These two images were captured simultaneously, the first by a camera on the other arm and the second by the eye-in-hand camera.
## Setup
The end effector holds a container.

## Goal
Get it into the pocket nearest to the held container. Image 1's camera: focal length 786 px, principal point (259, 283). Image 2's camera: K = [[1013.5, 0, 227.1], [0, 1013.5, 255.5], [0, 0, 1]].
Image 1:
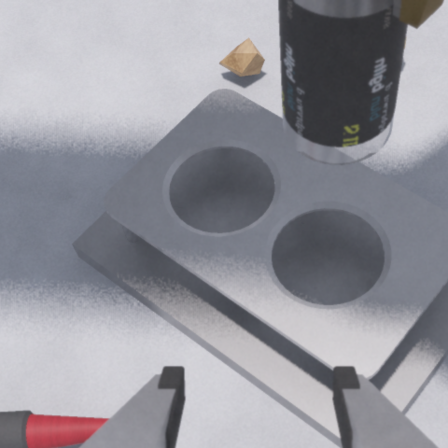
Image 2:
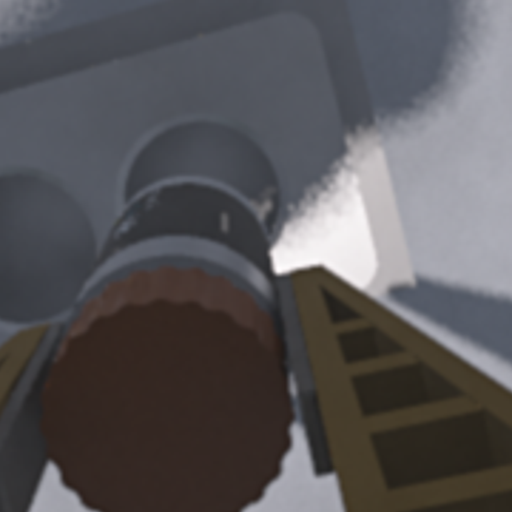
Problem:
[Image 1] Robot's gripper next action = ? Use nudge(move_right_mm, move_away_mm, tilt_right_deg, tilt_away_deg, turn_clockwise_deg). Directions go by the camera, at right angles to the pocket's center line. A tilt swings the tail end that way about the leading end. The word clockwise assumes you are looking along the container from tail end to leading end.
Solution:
nudge(-1.2, -1.8, -1, 0, 0)
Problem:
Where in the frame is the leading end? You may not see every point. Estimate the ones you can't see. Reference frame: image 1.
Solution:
(337, 126)
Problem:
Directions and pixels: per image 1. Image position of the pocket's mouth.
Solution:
(327, 253)
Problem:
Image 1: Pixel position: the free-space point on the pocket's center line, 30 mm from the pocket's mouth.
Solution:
(329, 191)
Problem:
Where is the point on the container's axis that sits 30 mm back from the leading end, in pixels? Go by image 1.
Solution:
(342, 25)
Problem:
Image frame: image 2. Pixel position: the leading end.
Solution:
(190, 252)
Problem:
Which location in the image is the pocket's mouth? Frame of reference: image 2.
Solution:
(202, 200)
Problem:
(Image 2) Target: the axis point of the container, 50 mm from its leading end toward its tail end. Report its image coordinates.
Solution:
(175, 361)
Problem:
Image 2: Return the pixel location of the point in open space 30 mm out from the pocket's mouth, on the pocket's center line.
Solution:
(197, 233)
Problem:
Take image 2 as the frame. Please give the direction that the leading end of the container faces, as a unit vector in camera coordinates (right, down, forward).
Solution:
[0.00, -0.24, 0.97]
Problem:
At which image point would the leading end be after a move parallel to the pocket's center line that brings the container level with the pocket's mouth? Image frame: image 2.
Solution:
(199, 190)
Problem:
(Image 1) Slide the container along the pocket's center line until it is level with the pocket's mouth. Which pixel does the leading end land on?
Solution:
(332, 248)
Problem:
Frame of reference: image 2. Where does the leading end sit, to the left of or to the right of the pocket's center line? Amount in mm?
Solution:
left, 0.6 mm
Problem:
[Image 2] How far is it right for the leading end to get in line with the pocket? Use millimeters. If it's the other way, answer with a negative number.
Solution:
0.6
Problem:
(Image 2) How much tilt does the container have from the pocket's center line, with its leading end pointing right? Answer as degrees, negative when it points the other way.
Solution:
0
